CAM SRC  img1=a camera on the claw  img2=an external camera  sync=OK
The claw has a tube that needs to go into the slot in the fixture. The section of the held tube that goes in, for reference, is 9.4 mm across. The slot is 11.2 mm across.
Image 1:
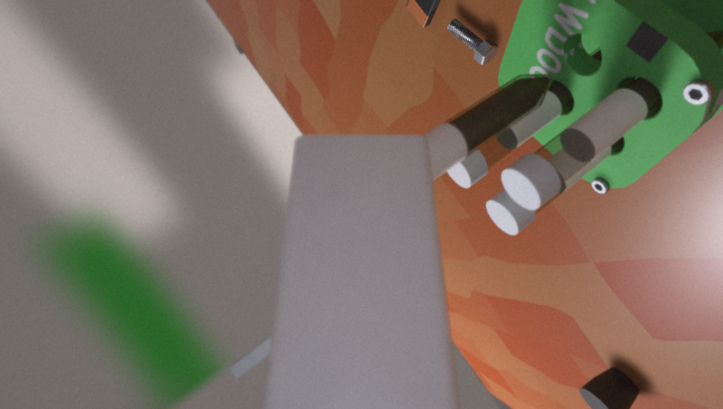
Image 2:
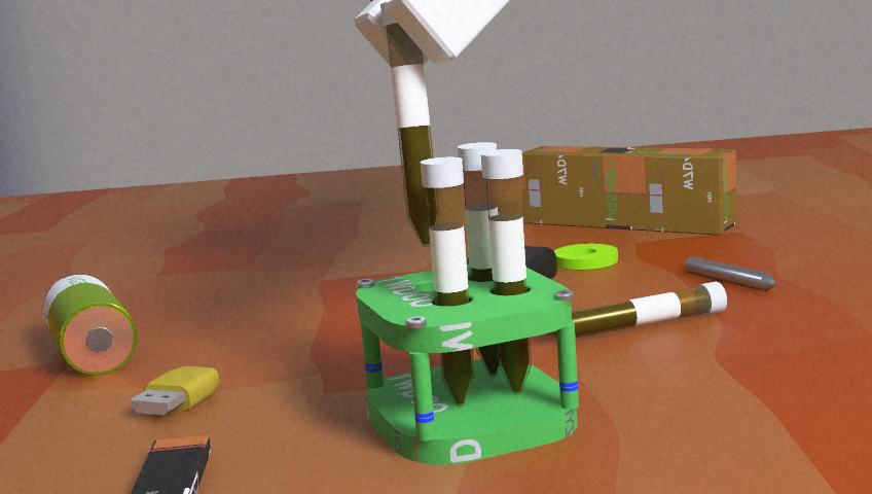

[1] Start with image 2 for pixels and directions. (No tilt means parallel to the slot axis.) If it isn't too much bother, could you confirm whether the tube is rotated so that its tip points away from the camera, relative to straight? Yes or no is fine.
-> No
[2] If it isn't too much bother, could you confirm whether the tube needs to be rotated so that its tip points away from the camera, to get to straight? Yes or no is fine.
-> Yes
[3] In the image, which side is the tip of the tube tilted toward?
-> Right
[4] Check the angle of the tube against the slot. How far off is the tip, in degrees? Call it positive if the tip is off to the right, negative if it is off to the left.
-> +2°
